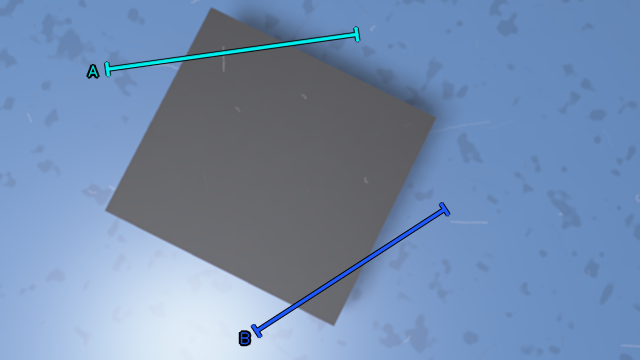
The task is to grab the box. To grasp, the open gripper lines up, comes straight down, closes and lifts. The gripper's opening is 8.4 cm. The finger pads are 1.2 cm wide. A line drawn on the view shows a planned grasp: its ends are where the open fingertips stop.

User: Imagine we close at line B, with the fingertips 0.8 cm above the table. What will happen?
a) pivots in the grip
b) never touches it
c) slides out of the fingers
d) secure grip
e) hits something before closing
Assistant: c
